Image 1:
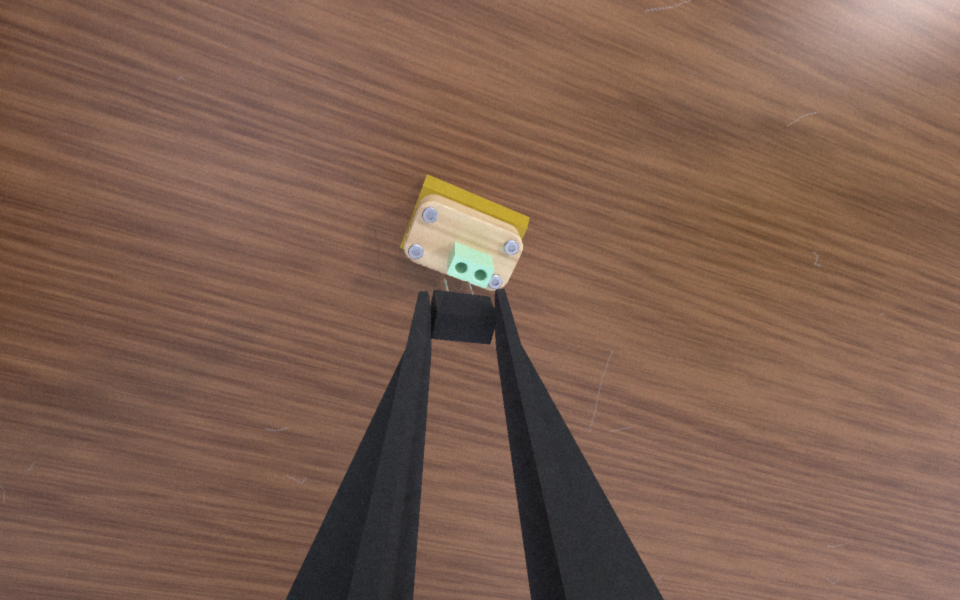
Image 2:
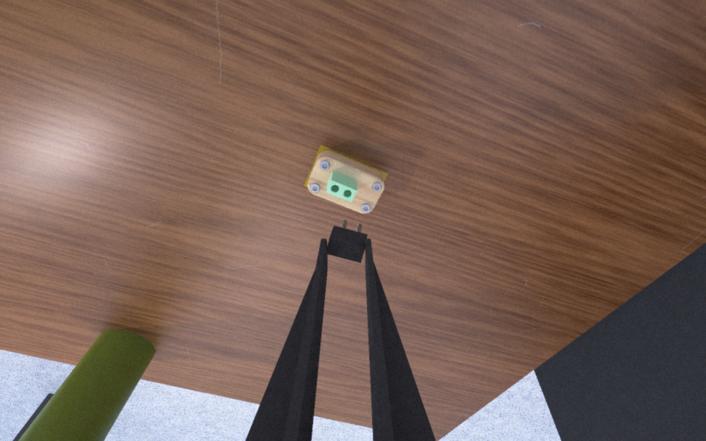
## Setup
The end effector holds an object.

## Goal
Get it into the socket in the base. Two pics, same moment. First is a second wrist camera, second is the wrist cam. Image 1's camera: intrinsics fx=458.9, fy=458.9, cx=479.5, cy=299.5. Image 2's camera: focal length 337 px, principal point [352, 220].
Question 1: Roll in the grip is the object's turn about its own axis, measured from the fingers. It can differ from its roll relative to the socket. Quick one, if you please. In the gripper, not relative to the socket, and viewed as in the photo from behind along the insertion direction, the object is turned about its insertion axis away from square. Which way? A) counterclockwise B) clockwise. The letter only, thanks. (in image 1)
B
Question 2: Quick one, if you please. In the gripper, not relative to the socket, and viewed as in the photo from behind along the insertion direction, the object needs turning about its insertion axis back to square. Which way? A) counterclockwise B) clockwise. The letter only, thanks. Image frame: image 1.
A
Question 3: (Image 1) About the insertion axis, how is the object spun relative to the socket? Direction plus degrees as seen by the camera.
CCW 11°
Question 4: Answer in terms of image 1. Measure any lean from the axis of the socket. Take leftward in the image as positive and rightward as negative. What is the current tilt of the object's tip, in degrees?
6°
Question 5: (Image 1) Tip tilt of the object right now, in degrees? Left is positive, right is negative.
+6°
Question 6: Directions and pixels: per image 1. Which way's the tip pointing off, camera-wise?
Toward the camera.
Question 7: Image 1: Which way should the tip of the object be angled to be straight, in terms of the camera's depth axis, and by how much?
Away from the camera, 4°
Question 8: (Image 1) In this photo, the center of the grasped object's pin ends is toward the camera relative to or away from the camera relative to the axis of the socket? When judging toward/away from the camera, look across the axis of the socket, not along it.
Toward
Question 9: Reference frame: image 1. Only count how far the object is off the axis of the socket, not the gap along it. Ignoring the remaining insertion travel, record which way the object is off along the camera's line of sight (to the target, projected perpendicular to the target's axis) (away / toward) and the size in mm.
Toward, 6.9 mm
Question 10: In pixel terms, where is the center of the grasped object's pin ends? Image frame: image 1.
[453, 283]
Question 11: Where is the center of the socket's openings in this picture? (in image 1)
[470, 272]
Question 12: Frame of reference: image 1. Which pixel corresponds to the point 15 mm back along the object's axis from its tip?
[459, 306]
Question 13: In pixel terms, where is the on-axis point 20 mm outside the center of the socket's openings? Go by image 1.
[472, 294]
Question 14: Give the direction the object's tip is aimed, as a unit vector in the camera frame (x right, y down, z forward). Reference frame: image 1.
[-0.16, -0.49, 0.86]
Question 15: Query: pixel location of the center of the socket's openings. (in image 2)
[341, 191]
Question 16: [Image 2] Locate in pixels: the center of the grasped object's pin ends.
[351, 224]
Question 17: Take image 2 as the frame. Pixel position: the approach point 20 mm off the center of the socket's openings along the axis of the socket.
[340, 207]
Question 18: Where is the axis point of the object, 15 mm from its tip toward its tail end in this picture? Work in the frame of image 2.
[348, 237]
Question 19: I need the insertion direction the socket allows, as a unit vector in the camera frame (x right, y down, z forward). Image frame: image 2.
[0.00, -0.50, 0.87]
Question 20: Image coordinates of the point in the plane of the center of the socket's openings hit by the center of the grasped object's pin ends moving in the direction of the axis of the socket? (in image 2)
[352, 201]
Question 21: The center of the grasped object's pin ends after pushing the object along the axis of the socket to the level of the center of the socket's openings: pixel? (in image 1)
[454, 255]
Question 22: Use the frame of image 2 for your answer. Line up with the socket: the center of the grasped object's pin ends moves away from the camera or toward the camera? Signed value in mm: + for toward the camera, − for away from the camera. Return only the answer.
6.7
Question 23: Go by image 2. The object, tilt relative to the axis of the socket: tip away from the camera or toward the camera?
Away
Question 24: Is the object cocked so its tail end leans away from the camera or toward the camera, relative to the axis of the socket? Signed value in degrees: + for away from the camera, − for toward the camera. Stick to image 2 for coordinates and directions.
-4
